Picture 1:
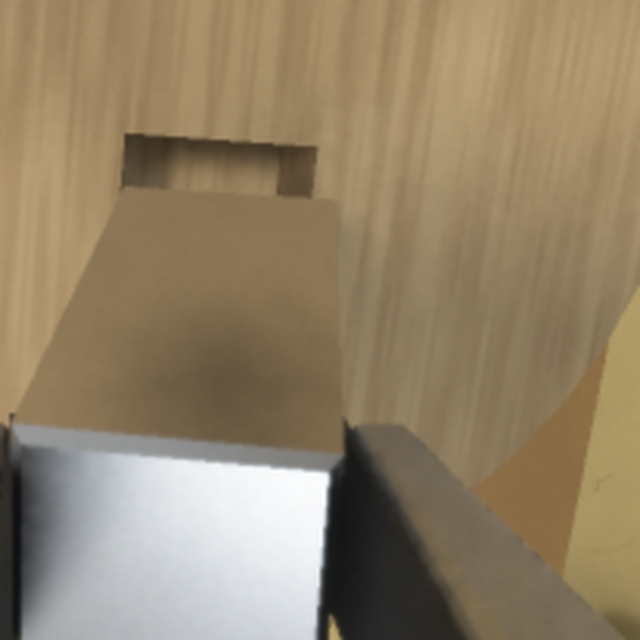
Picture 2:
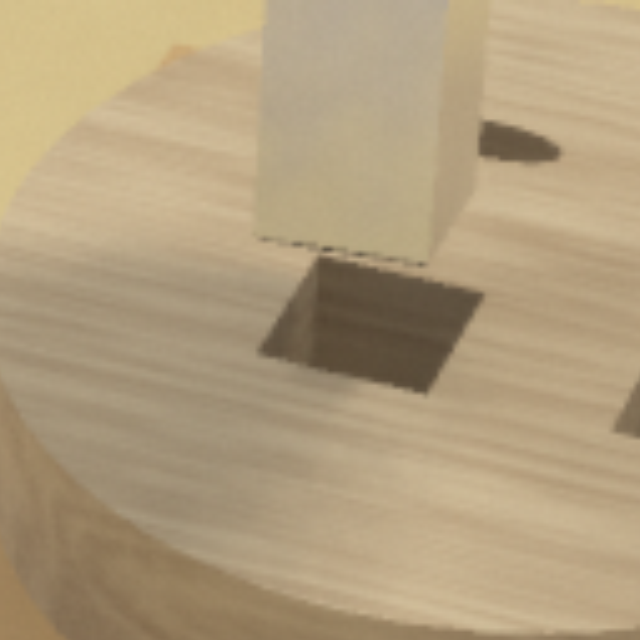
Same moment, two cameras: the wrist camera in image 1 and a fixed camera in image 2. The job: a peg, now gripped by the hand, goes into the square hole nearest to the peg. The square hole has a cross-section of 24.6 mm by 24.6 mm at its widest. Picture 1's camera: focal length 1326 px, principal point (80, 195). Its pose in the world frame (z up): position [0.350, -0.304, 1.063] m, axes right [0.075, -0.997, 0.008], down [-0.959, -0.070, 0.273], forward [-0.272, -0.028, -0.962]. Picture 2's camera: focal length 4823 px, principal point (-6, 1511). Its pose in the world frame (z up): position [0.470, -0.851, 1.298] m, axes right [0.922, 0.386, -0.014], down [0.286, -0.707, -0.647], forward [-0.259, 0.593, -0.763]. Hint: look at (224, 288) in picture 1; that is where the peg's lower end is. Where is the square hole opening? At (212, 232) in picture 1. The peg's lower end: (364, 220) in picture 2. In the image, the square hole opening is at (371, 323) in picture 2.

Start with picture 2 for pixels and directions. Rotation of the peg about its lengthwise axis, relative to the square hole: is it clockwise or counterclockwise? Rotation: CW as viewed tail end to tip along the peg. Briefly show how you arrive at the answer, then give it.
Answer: Across its tip, its midline runs from (286, 208) to (443, 233)
Matched to the square hole, that would run from (287, 206) to (442, 235)
So it's rolled about 3° counterclockwise
Answer: counterclockwise
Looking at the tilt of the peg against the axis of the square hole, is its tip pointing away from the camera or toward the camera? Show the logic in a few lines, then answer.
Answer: Tip at (364, 220)
20 mm back along its center line: (373, 77)
If it were straight, that would be at (371, 90)
The difference has a component of 15.8 px away from the camera
At about 4.35 px/mm, that's 15.8 / 4.35 = 3.6 mm
Its tail end leans asin(3.6 / 20) = 10° that way, so its tip points toward the camera
Answer: toward
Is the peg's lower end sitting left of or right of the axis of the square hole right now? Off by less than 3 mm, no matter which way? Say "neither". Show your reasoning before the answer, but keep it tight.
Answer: Tip at (364, 220), square hole at (371, 323)
Gap along the axis ≈ 16.1 mm
Pushed straight in, it lands at (359, 320)
Its miss has a component of 12.5 px left
Scale that way ≈ 7.33 px/mm
Offset = 12.5 / 7.33 = 1.7 mm
Answer: neither
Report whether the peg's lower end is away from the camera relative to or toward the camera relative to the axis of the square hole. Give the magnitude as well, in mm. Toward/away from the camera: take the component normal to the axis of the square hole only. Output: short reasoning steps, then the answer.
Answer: Picture 2: tip at (364, 220), square hole at (371, 323)
Picture 1: tip at (224, 288), square hole at (212, 232)
Let g be the gap along the axis, d the offset away from picture 2's camera, and s the offset to the right in picture 2
s ≈ -1.7 mm
In picture 2 it looks 13.4 mm out along the axis: 0.81 g + 0.59 d = 13.4
In picture 1 it looks -0.7 mm across the axis (right is positive): -0.99 d + 0.1 s = -0.7
Solving: g = 16.2 mm, d = 0.5 mm
Answer: away, 0.5 mm
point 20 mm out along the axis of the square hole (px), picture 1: (229, 284)
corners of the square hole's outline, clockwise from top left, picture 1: (125, 133), (318, 146), (295, 327), (109, 315)
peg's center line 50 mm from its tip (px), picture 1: (182, 510)
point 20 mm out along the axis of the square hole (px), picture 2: (378, 198)
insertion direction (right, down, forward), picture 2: [0.01, 0.65, 0.76]
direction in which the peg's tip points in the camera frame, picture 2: [-0.01, 0.77, 0.63]
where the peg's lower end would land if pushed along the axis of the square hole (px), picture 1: (210, 245)
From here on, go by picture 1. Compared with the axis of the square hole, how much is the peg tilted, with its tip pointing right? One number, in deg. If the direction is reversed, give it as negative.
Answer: +10
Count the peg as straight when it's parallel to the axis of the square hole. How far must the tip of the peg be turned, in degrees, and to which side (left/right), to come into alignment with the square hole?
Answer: 10 degrees, left
